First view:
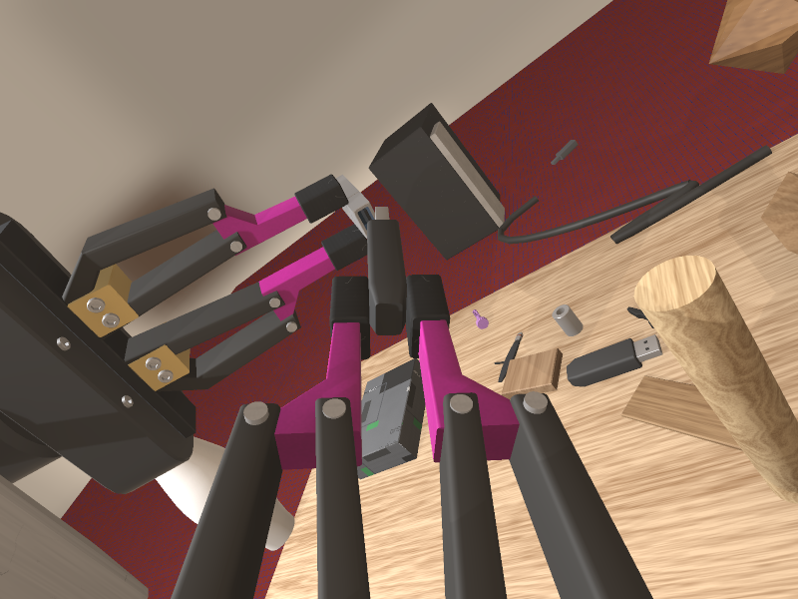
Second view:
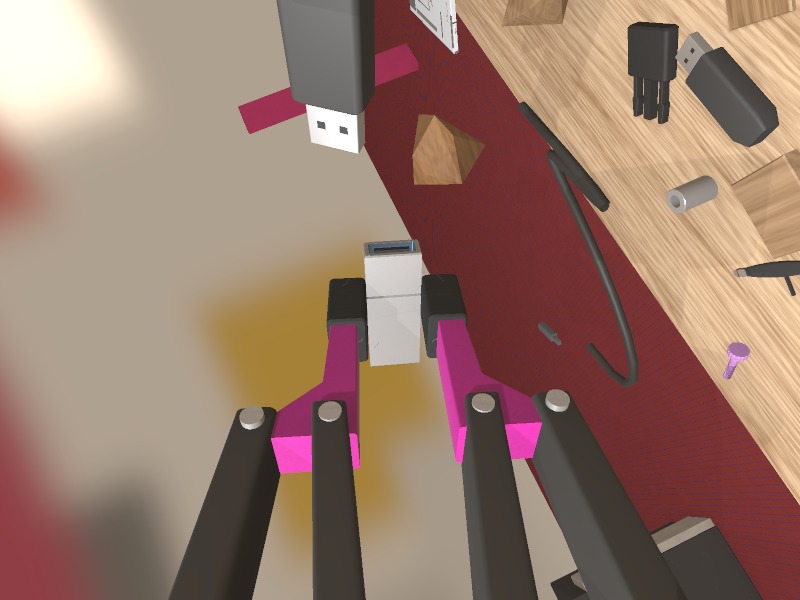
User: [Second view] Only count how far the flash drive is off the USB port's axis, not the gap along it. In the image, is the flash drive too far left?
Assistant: Yes
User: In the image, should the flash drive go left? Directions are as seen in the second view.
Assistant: No
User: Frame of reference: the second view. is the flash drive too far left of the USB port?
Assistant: yes
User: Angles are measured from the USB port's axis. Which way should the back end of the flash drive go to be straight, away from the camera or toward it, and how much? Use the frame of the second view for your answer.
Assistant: Away from the camera, 19 degrees.
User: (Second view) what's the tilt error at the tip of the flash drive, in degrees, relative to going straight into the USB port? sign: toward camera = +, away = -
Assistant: -19°
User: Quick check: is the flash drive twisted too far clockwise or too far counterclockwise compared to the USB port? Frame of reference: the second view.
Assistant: clockwise
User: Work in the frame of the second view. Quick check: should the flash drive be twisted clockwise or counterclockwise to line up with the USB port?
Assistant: counterclockwise
